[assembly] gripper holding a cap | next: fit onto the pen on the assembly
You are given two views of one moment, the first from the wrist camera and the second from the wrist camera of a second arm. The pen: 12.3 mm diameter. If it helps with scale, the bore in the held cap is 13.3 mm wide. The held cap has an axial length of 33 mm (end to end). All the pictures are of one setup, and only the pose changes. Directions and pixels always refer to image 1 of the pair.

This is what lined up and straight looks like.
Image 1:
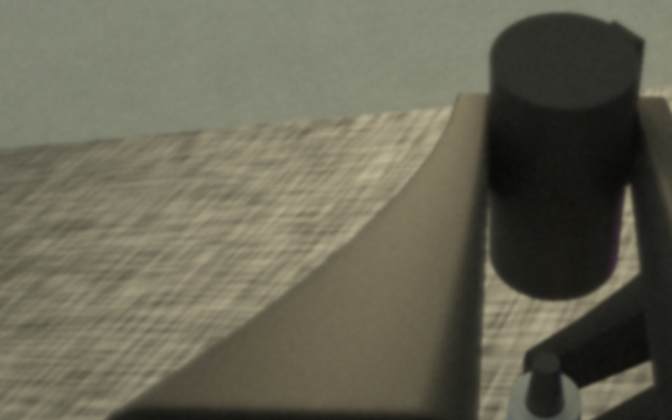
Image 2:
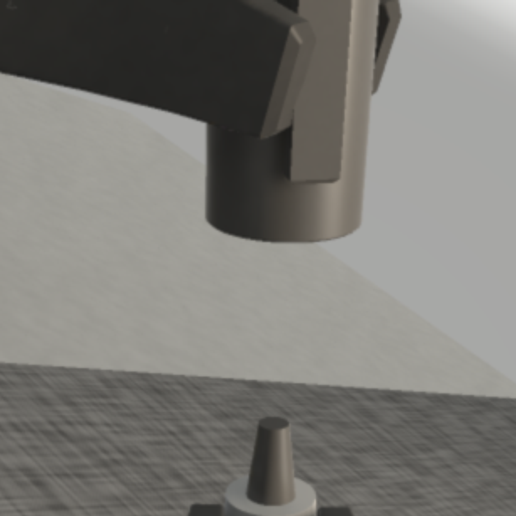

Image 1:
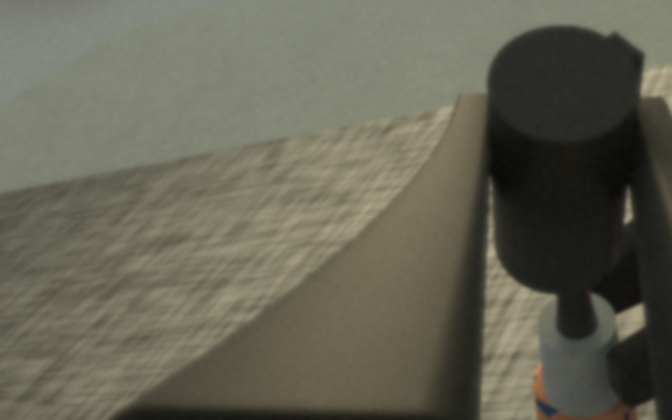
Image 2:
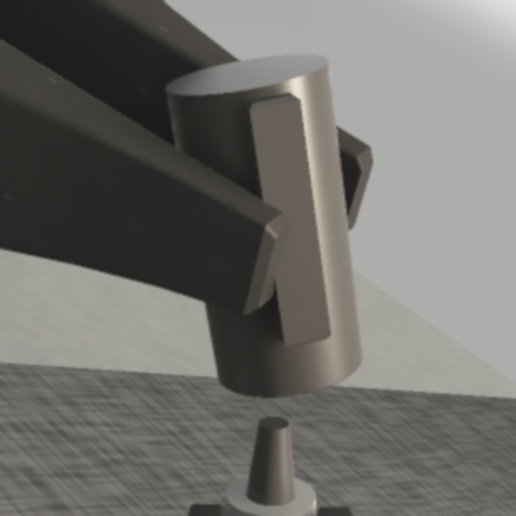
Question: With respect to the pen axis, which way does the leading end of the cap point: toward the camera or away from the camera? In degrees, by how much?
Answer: Away, 9°
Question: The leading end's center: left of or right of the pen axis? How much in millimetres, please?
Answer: Left, 1 mm
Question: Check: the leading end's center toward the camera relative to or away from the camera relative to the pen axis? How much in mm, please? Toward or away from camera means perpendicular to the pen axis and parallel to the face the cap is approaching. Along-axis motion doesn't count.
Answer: Away, 1 mm
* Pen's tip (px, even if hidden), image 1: (571, 278)

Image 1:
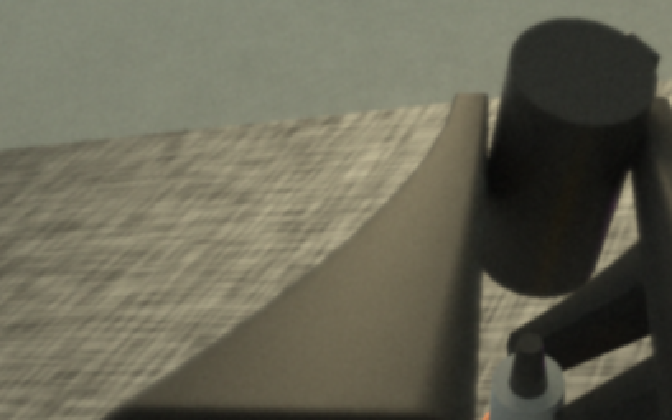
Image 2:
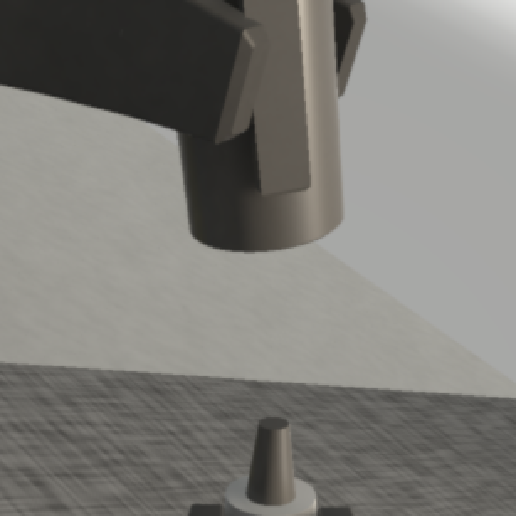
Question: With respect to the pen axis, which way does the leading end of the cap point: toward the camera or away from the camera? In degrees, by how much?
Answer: Away, 4°
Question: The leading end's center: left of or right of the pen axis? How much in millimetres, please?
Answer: 0 mm
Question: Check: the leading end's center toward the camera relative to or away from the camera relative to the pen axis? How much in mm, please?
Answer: Toward, 2 mm
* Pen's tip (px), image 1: (530, 343)

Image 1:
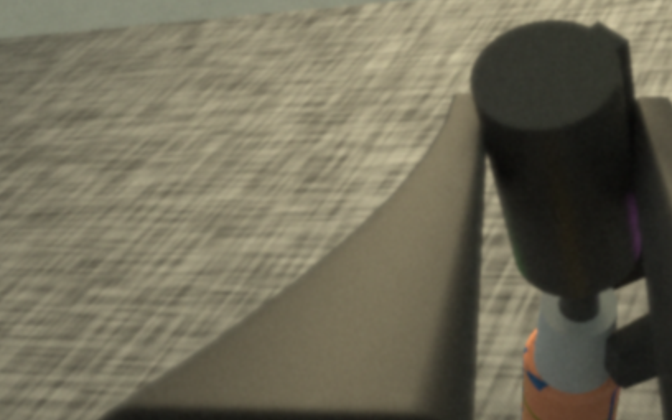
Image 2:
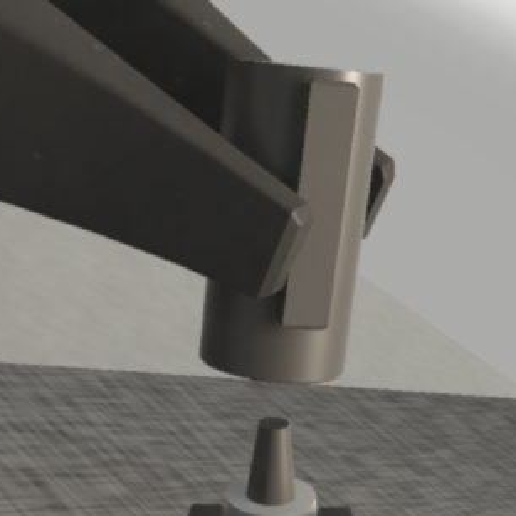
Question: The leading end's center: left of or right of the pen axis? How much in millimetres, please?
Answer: Left, 1 mm
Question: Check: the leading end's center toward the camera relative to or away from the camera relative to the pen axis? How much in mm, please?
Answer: Toward, 1 mm
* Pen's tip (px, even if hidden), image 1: (583, 265)
